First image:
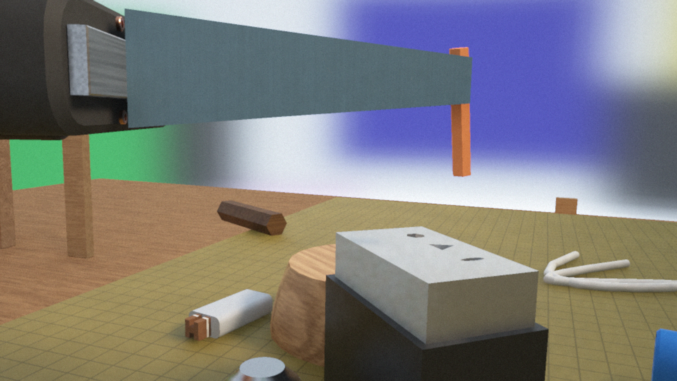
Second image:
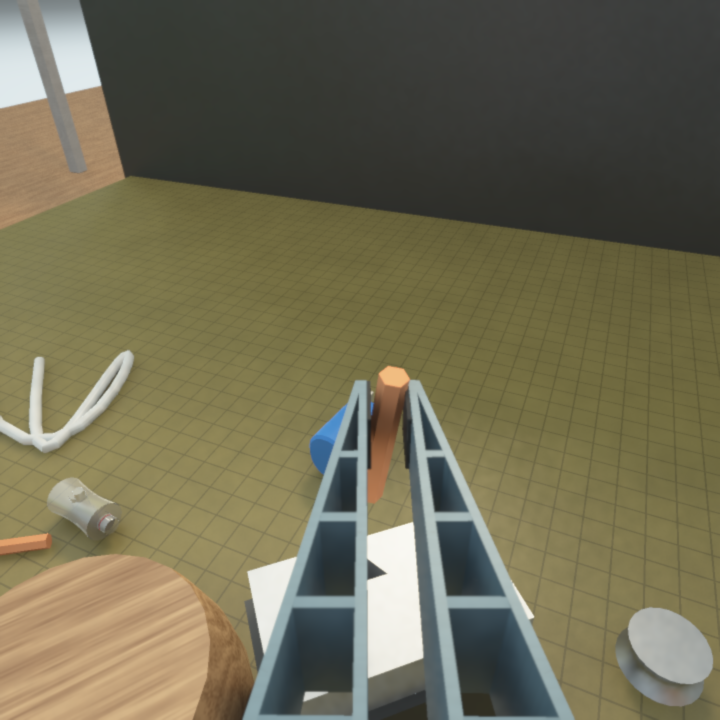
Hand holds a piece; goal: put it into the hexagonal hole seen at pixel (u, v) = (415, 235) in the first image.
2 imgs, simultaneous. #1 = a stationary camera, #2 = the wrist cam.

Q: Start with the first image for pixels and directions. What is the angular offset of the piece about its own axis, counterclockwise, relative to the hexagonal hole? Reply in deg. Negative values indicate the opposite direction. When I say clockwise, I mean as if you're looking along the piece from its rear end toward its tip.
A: 2
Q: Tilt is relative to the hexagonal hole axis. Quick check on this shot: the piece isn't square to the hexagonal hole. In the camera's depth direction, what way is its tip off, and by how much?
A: Away from the camera, 9°
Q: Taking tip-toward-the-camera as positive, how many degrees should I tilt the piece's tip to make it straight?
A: 9 degrees
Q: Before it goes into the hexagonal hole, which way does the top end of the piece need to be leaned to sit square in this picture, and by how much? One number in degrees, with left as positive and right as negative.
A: -4°
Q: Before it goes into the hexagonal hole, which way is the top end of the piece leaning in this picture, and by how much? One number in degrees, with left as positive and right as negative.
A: 4°
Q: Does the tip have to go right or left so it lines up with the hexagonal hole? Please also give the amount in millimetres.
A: 18.4 mm left
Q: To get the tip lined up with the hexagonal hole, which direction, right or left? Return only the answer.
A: left
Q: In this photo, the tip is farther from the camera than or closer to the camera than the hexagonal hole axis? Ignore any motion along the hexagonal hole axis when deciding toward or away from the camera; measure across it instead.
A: closer
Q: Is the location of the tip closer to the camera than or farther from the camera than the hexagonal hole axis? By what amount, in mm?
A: 17.0 mm closer
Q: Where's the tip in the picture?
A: (461, 174)
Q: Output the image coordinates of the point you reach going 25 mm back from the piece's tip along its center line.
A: (460, 113)
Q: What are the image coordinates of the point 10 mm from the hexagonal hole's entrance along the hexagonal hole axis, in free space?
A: (416, 213)
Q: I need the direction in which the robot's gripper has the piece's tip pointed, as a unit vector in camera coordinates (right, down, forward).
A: [0.08, 0.96, 0.27]
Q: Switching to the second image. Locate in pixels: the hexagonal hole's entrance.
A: (306, 590)
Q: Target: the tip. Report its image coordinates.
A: (369, 493)
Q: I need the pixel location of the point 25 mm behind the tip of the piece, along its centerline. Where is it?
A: (380, 441)
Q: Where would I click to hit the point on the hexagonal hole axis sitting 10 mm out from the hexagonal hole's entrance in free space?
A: (304, 571)
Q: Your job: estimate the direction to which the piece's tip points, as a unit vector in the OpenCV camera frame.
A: [-0.11, 0.75, 0.66]
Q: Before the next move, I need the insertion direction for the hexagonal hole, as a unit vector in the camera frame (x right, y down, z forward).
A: [0.02, 0.82, 0.57]
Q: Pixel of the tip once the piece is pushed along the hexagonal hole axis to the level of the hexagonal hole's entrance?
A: (370, 552)
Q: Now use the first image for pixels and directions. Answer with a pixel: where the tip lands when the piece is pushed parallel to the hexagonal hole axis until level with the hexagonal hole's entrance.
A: (458, 246)
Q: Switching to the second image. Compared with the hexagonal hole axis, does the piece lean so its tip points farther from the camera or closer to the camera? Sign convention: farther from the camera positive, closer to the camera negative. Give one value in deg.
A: 7
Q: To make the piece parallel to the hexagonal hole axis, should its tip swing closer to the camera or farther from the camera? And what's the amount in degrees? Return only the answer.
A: 7 deg closer
